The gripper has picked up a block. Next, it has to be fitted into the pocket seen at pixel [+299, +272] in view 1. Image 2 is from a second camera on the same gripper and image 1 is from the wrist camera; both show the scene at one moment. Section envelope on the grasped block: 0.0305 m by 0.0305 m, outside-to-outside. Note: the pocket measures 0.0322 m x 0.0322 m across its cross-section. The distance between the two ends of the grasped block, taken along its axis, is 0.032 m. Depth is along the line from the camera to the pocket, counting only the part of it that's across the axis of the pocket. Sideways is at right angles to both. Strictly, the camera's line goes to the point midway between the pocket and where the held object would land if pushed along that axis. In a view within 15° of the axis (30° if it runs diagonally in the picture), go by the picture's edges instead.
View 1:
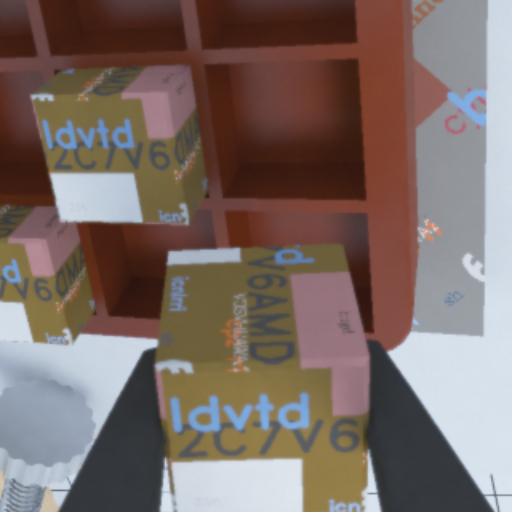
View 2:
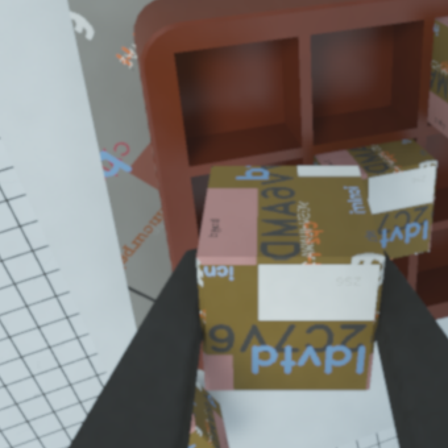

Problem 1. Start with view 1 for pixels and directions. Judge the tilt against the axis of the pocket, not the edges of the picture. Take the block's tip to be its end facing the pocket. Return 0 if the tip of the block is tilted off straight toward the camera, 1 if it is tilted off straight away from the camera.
1
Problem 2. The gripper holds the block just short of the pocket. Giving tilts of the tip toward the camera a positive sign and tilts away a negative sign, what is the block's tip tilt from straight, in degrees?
-5°
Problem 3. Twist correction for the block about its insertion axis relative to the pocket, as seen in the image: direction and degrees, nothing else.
counterclockwise 3°
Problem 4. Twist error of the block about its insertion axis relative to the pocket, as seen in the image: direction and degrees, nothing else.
clockwise 3°
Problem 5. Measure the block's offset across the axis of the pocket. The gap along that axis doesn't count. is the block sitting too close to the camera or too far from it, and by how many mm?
too close to the camera, 14 mm
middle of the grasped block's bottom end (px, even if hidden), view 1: [258, 315]
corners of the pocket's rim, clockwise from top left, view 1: [224, 210], [367, 213], [374, 333], [240, 324]
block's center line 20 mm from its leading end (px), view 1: [262, 389]
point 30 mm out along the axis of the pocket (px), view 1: [274, 356]
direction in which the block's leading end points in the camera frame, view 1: [0.04, -0.42, 0.91]
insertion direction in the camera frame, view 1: [0.28, -0.43, 0.86]
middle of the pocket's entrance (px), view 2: [242, 103]
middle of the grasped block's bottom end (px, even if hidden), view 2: [283, 224]
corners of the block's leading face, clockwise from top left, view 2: [216, 167], [352, 167], [344, 275], [220, 275]
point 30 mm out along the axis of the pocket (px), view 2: [271, 153]
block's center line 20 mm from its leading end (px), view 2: [286, 284]
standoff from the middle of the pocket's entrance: 36 mm
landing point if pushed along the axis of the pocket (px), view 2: [247, 152]
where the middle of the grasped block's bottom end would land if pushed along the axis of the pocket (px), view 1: [293, 216]
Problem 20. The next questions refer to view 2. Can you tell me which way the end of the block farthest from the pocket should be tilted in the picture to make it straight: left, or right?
Right
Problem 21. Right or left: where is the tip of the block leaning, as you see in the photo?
right
